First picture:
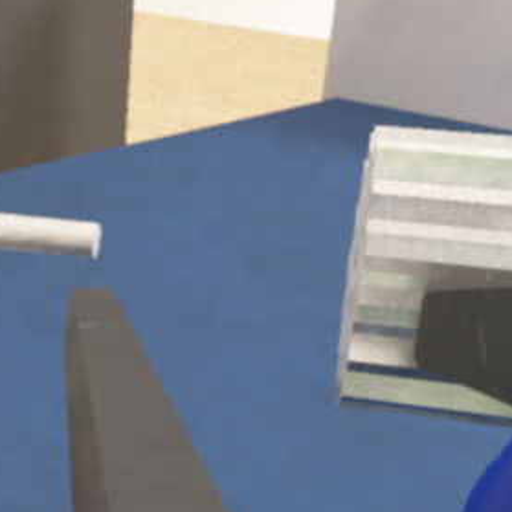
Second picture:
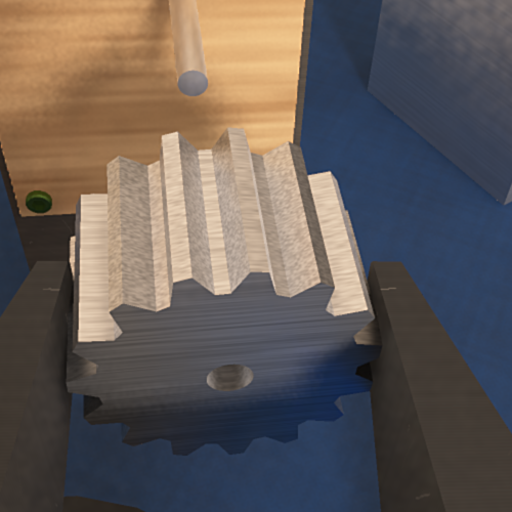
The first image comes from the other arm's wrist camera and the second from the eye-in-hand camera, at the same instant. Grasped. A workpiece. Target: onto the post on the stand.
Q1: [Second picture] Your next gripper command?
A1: It's lined up and straight, so guide it straight on.
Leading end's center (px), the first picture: (354, 267)
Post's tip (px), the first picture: (96, 241)
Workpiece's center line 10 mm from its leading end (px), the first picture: (430, 275)
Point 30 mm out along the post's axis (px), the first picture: (307, 263)
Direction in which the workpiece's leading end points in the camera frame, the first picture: [-0.97, -0.13, 0.21]
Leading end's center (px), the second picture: (212, 239)
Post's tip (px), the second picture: (192, 83)
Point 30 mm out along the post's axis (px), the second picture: (208, 207)
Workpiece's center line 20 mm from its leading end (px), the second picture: (227, 355)
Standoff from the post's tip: 36 mm
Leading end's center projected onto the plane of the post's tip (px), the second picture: (193, 83)
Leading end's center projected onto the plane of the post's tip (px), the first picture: (96, 240)
